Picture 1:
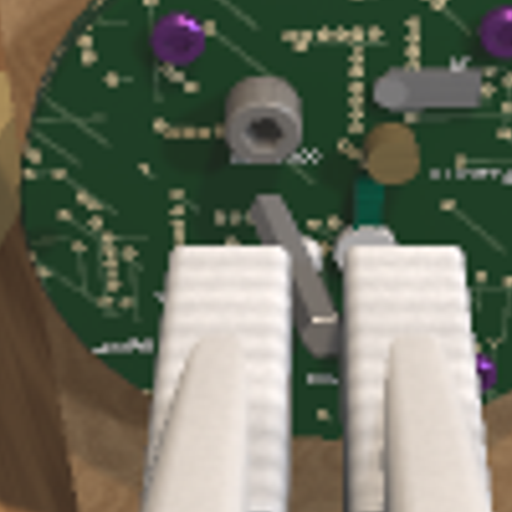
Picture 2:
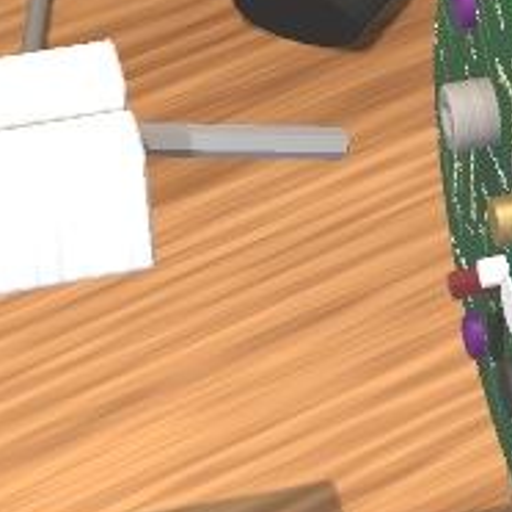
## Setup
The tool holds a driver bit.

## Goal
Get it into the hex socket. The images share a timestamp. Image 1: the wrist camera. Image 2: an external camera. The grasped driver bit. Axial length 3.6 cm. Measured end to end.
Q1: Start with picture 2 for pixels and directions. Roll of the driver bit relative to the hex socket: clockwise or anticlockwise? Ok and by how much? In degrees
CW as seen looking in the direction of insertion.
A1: Hard to tell from this view: somewhere between 8° clockwise and 27° anticlockwise. I'd look again from closer, or from another side.
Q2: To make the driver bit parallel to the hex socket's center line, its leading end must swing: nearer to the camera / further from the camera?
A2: nearer
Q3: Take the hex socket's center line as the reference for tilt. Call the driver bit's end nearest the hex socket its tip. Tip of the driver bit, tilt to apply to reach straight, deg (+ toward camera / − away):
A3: 17°
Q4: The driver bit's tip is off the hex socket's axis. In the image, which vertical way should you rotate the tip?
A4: Up
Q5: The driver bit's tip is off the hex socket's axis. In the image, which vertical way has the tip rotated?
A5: Down
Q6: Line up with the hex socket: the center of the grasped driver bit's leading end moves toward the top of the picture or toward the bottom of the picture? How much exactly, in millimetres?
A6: up, 0.6 mm
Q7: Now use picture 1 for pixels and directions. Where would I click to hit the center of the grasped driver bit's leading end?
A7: (267, 209)
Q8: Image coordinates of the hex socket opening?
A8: (263, 135)
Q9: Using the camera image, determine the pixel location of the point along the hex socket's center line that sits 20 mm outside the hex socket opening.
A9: (265, 241)
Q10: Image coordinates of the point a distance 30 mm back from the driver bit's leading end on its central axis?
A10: (312, 310)
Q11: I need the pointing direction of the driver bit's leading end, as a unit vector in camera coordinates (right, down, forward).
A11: [-0.16, -0.39, 0.91]
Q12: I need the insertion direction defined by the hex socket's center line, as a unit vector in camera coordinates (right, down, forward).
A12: [-0.04, -0.67, 0.74]
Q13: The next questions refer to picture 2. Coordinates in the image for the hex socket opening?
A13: (446, 119)
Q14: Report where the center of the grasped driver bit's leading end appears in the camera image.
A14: (342, 143)
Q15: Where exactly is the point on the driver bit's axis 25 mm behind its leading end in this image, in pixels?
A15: (160, 140)
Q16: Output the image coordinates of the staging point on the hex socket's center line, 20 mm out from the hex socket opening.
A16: (292, 147)
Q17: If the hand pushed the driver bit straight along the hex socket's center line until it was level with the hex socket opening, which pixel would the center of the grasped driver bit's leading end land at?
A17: (447, 124)
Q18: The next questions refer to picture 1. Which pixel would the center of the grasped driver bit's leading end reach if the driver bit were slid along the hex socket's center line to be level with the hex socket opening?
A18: (266, 139)
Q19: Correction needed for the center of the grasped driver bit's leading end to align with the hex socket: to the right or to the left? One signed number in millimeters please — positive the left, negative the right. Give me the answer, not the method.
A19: 0.3
